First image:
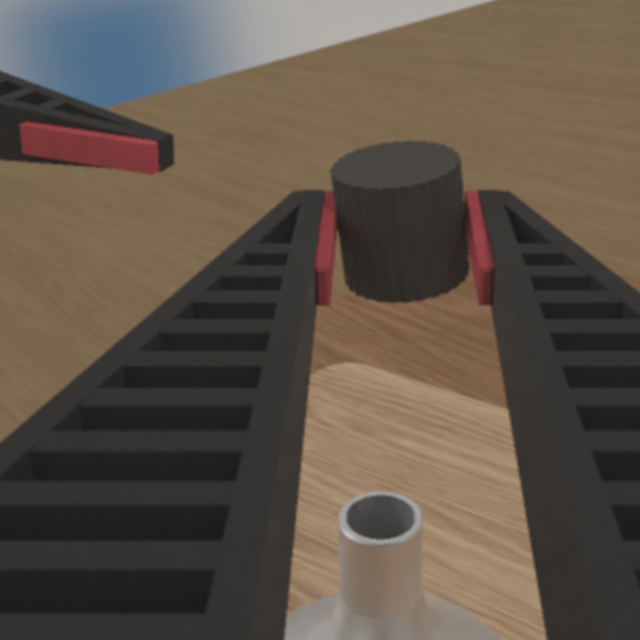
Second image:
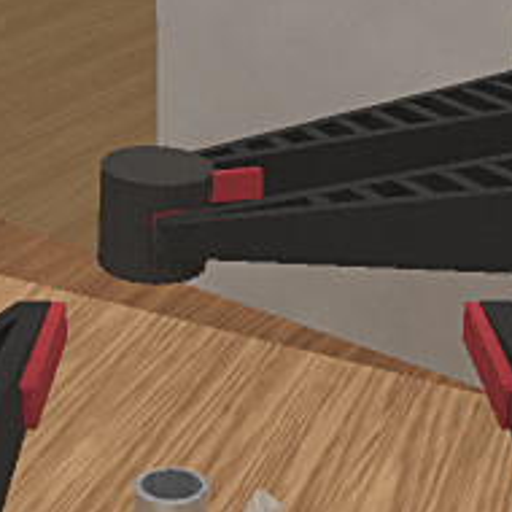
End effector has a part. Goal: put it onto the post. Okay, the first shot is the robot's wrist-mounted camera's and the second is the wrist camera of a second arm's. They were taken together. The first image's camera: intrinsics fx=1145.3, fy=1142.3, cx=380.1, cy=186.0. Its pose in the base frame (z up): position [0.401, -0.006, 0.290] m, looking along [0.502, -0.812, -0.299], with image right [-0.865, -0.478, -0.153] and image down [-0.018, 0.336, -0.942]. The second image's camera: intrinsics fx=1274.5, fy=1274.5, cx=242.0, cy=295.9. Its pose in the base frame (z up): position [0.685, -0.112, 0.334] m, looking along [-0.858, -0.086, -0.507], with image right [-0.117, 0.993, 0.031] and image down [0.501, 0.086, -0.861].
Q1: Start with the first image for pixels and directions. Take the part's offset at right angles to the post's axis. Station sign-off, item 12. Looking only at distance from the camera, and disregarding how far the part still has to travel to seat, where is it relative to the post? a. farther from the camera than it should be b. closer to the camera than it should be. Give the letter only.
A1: a

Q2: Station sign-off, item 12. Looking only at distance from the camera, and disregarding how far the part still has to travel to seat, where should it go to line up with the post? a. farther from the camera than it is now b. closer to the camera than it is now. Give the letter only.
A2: b

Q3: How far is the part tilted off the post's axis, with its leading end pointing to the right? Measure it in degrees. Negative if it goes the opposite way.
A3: 6
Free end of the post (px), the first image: (380, 516)
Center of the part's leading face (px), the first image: (407, 273)
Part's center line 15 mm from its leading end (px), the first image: (397, 185)
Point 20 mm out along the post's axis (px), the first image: (380, 415)
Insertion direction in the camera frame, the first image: [0.00, 0.93, 0.38]
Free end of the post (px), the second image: (171, 484)
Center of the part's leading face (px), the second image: (152, 261)
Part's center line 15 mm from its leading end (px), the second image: (156, 183)
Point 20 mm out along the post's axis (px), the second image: (174, 388)
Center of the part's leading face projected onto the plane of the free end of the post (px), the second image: (147, 476)
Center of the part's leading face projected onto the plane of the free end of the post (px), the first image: (405, 503)

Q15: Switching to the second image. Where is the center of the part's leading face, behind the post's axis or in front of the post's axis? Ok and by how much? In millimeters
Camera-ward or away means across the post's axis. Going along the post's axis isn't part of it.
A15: Behind, 2.8 mm

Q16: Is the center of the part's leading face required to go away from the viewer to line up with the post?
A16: No
